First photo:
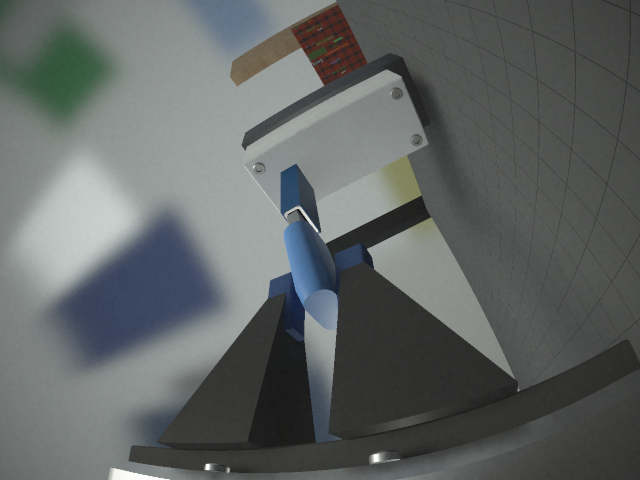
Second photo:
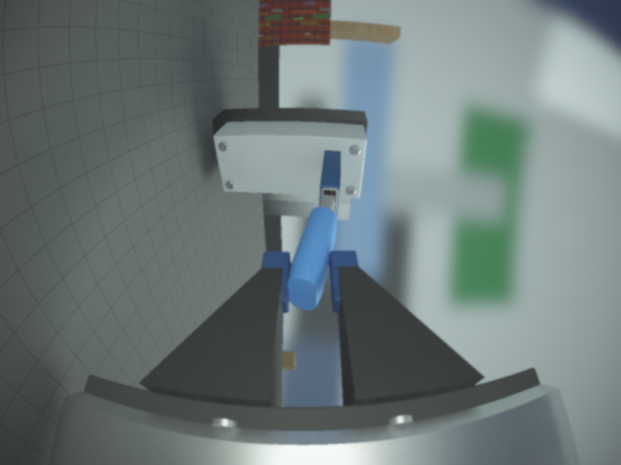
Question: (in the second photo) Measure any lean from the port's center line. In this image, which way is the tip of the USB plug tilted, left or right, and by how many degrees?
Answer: Right, 8 degrees
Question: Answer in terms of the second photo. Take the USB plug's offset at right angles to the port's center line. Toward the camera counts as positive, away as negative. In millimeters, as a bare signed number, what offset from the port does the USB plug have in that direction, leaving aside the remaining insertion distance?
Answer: -1
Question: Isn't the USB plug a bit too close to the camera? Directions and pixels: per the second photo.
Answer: No
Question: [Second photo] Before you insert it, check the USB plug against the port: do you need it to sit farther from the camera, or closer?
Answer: Closer
